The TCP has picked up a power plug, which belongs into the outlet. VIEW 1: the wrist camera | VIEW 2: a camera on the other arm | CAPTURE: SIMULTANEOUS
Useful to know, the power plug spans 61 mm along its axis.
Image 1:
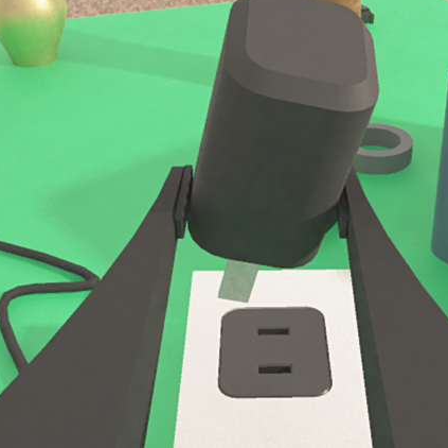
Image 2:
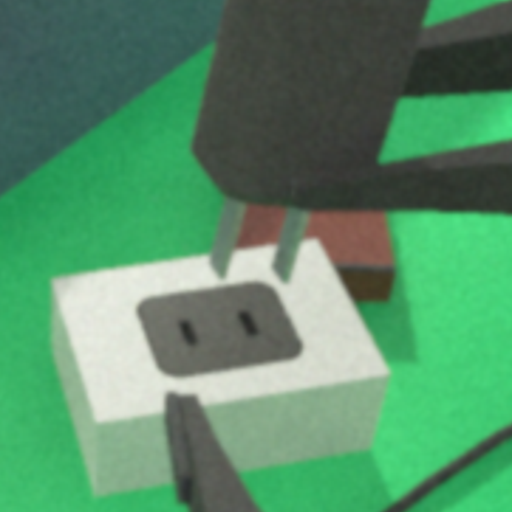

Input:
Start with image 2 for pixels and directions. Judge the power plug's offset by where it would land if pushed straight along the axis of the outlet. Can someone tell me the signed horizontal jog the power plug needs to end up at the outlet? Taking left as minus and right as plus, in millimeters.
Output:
-4 mm
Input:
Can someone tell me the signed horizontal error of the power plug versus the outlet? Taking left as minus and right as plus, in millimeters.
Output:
+4 mm
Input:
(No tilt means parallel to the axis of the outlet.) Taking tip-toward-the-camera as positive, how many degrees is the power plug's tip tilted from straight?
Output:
17 degrees
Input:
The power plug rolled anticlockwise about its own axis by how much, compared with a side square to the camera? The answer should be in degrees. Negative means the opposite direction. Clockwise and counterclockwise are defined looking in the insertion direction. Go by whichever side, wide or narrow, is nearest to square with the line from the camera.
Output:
26
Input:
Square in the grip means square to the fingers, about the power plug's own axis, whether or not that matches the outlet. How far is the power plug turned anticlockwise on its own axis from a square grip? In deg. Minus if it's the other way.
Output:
-2
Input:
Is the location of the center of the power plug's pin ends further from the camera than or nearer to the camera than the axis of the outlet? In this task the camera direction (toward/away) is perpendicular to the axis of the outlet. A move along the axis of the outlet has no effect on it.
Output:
Nearer
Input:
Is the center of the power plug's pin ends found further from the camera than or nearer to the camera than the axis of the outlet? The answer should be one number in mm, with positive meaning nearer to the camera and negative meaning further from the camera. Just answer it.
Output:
7
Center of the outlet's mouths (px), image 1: (274, 349)
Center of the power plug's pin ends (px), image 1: (234, 275)
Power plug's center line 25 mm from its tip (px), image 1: (259, 190)
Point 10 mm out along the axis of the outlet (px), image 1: (274, 313)
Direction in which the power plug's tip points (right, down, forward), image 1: [-0.22, 0.73, 0.65]
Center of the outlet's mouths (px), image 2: (218, 327)
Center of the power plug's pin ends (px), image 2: (248, 275)
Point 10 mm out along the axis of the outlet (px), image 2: (222, 291)
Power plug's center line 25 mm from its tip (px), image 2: (283, 150)
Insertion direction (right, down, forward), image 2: [0.01, 0.68, 0.73]
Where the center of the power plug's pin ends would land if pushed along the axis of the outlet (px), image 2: (237, 354)
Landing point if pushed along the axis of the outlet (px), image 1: (236, 353)
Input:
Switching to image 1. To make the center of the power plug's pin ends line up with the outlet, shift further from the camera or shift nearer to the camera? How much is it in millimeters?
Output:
1 mm further
